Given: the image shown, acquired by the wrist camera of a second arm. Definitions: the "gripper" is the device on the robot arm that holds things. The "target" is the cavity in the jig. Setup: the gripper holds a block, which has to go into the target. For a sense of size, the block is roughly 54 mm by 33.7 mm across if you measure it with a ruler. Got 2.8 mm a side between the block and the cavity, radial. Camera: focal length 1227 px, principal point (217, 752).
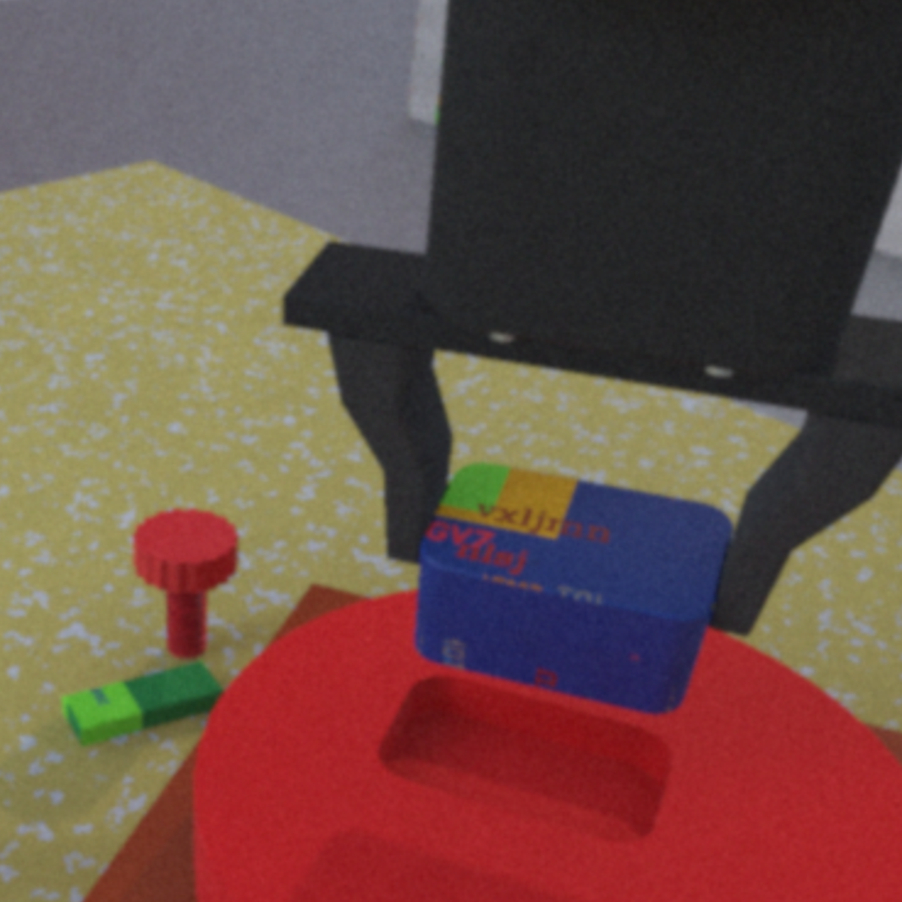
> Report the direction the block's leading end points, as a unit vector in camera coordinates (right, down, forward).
[0.07, 0.64, 0.77]
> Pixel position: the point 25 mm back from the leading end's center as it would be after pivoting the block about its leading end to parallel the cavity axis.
(582, 526)
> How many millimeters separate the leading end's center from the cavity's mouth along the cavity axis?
28.7 mm
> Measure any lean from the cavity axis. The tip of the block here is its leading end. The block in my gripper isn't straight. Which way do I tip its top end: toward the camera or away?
Away from the camera.
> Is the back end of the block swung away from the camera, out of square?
No
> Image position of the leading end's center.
(557, 632)
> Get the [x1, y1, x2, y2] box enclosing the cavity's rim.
[366, 667, 679, 852]
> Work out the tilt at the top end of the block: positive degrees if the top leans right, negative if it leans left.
-2°
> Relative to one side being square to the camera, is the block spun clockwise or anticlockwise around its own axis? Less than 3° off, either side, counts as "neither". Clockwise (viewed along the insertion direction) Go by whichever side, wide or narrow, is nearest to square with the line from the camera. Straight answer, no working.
clockwise
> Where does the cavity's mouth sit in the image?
(525, 752)
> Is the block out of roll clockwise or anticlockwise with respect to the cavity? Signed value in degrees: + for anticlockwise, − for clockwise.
1
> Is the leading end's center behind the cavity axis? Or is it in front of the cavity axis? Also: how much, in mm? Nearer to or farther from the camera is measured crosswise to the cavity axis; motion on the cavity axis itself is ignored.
behind, 5.1 mm
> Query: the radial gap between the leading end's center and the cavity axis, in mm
5.2 mm
